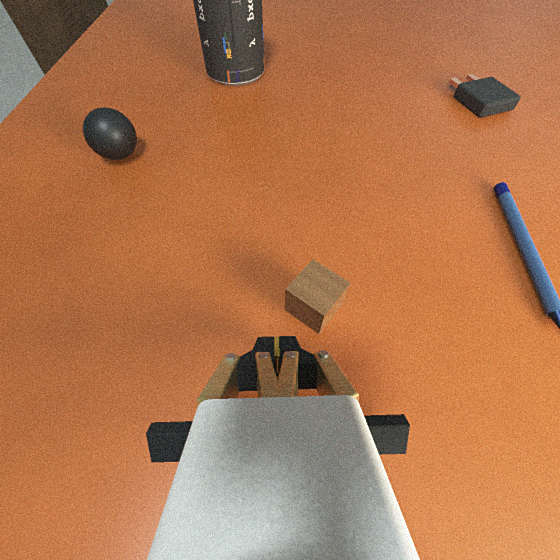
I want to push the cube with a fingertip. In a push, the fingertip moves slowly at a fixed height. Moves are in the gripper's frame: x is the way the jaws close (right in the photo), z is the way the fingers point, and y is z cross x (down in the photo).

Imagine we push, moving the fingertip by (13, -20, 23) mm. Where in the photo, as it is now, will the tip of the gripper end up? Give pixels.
(297, 296)

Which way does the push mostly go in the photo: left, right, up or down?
up

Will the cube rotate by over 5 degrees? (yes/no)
yes
